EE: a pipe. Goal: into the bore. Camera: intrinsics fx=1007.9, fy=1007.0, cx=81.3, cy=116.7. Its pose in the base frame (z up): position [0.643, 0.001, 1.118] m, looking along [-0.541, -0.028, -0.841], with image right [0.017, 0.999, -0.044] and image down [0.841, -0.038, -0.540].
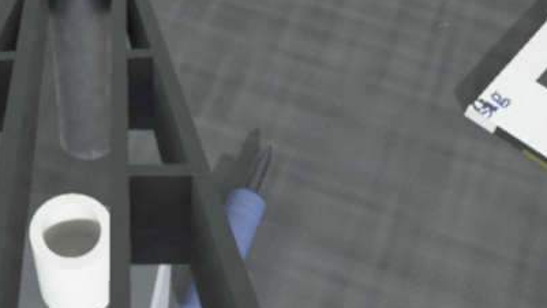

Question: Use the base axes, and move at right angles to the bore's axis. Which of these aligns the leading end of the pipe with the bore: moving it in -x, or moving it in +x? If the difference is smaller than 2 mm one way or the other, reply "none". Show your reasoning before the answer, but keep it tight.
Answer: Move right ≈ -4.4 mm, along [-0.07, 1.00, 0.00]
Move away from the camera ≈ 3.0 mm, along [-1.00, -0.07, 0.00]
x: -4.4 × -0.07 + 3.0 × -1.0 = -2.7 mm
=> -x

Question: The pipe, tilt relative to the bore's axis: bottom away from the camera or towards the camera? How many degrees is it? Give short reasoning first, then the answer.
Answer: If it were straight, the pipe would be seen about 32° from end-on
It's seen about 42° from end-on
Its upper end leans 42 - 32 = 10° away from the camera, so its bottom points towards the camera
=> 10° towards

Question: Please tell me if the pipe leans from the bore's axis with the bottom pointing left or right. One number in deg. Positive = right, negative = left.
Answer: -1

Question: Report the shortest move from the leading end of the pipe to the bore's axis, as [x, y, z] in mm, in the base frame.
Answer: [-2.6, -4.6, 0.0]

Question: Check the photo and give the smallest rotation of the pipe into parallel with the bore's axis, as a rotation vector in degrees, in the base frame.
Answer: [0, 10, 0]

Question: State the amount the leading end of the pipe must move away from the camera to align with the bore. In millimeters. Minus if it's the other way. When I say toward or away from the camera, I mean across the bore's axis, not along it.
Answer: 3.0

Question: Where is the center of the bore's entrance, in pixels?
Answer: (71, 231)

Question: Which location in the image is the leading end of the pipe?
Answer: (88, 138)

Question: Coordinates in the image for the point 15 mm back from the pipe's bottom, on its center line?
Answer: (84, 69)

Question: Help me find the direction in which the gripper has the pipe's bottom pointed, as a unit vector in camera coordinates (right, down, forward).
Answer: [0.04, 0.68, 0.73]

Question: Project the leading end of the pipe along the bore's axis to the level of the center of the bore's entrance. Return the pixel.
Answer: (96, 242)

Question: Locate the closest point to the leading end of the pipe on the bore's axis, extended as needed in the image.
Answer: (59, 125)

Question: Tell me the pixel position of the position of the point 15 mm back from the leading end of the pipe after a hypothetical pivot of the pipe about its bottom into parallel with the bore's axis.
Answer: (84, 84)
